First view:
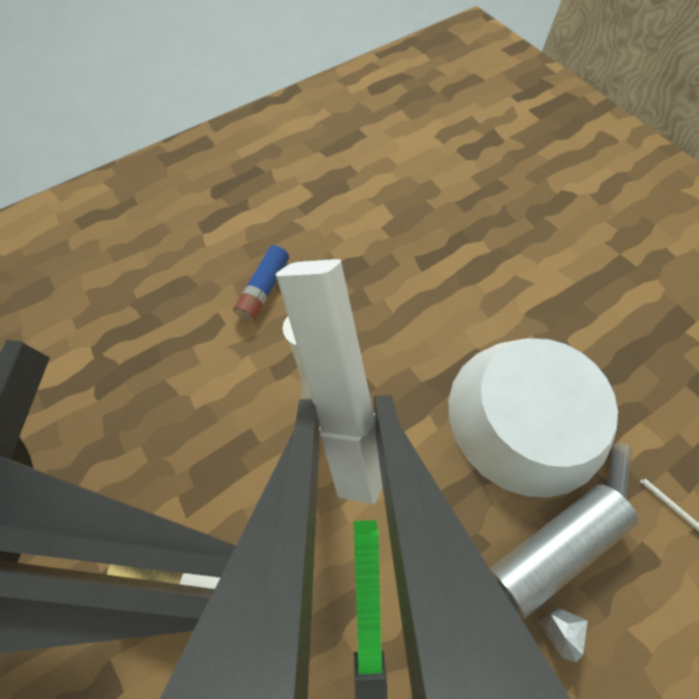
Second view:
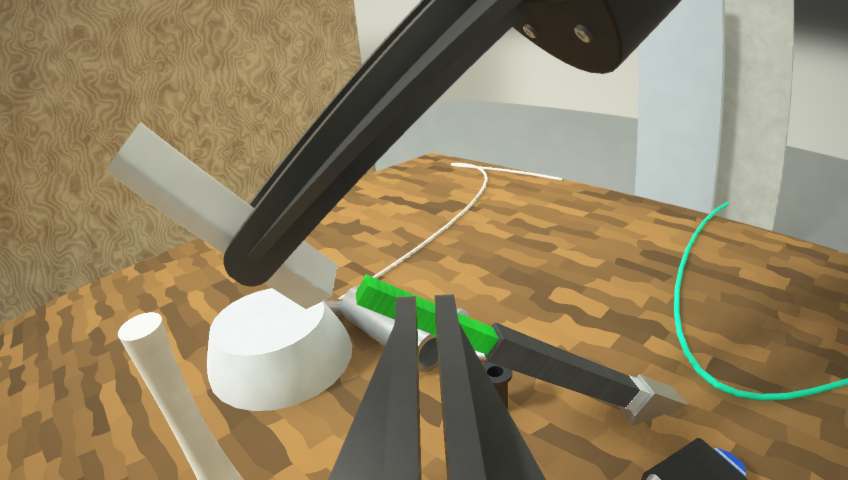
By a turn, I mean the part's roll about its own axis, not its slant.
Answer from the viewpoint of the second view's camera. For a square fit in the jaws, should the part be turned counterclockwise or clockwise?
counterclockwise
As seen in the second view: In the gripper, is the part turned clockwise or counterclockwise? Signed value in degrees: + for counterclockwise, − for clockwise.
-26
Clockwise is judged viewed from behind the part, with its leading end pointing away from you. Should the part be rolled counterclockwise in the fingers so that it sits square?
yes
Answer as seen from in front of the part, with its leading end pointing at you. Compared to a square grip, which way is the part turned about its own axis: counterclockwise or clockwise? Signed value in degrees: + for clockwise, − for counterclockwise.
-26
